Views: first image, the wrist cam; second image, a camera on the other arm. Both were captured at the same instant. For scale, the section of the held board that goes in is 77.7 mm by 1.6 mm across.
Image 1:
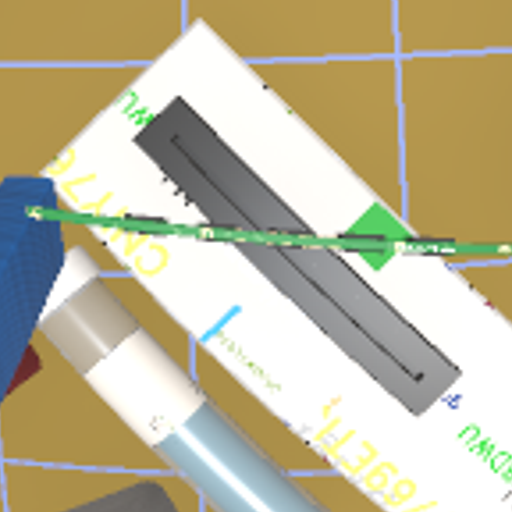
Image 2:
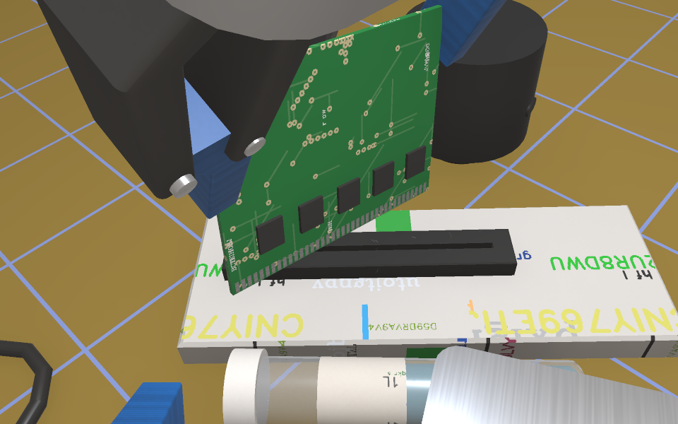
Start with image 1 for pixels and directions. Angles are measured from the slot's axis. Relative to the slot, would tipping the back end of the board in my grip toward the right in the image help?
No
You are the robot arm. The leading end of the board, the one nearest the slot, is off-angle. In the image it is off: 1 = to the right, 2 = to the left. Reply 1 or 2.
2
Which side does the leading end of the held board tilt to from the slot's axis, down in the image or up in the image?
Down
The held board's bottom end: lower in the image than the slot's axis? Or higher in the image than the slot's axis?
Higher
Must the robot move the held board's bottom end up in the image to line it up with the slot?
No
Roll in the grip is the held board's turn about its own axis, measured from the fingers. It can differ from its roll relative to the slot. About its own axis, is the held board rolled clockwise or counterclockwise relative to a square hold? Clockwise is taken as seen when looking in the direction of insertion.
Clockwise
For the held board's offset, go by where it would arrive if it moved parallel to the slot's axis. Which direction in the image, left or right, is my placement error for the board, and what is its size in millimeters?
Left, 5.8 mm
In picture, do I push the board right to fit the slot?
Yes
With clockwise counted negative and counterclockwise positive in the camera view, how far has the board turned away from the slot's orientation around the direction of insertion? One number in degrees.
+41°
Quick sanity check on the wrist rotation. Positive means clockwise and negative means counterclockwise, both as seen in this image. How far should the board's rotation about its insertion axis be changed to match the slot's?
41°
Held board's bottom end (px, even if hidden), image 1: (269, 236)
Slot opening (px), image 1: (297, 262)
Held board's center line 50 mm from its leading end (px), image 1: (294, 239)
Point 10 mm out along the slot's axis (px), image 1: (296, 269)
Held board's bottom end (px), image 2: (339, 236)
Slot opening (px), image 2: (367, 247)
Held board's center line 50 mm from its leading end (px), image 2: (335, 85)
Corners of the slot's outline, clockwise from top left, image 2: (247, 247), (488, 242), (489, 248), (247, 252)
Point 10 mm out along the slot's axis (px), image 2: (367, 226)
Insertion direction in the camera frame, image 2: [0.04, 0.70, 0.71]
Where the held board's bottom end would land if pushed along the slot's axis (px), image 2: (340, 247)
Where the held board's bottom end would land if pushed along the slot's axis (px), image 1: (270, 234)
